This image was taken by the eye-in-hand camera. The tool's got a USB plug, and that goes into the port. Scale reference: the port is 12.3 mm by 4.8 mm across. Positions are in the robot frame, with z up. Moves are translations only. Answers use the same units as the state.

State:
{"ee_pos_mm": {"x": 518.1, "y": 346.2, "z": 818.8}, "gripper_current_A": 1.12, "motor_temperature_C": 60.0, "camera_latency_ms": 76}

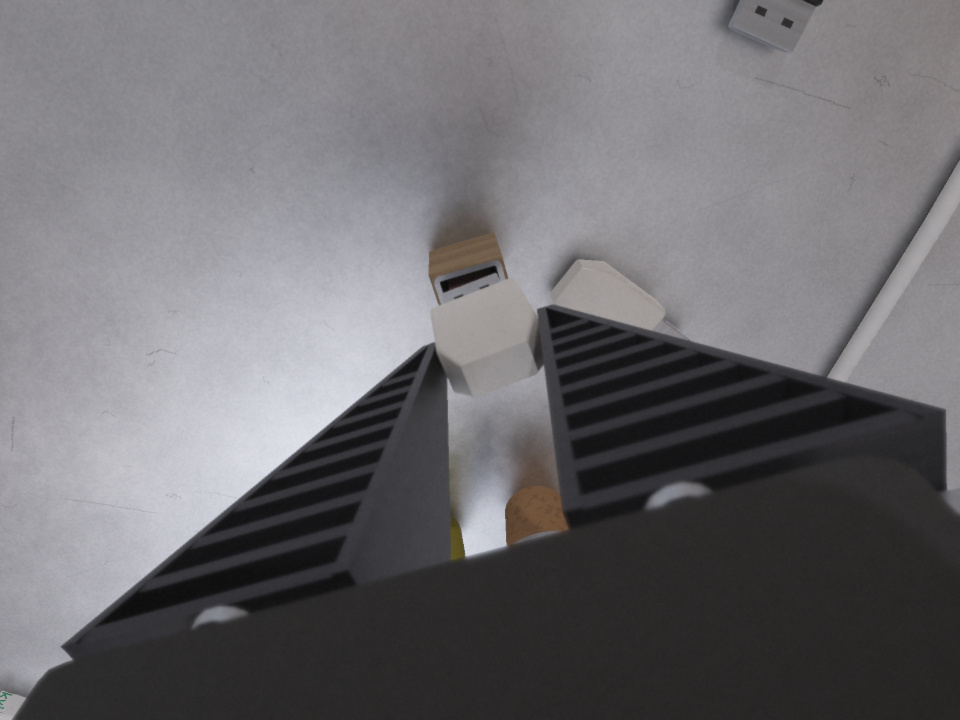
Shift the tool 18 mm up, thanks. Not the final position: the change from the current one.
{"x": 0.0, "y": 0.0, "z": 18.0}
